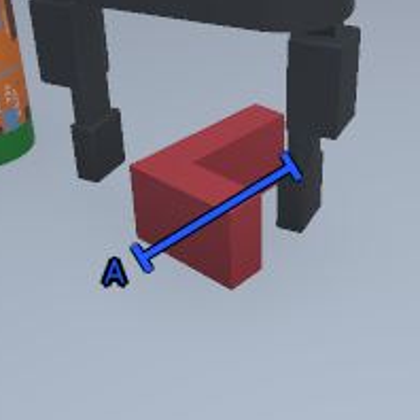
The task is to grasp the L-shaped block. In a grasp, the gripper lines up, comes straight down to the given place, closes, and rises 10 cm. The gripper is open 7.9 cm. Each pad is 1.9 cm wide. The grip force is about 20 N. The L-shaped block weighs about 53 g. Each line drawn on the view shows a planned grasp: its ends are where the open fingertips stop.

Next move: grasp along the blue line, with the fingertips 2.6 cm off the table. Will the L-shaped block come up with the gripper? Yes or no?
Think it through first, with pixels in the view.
Open fingertips: [141, 258] and [291, 166]
Way in: clear.
The fingers overlap it by 0.7 cm from their tips.
Width at the pads: 1.6 cm
Once gripped, the pads press on it head-on.
Weight: about 53 g
Center of mass: [212, 189], 3.0 cm horizontally from the middle of where it's gripped
The pads can hold that.
Answer: Yes
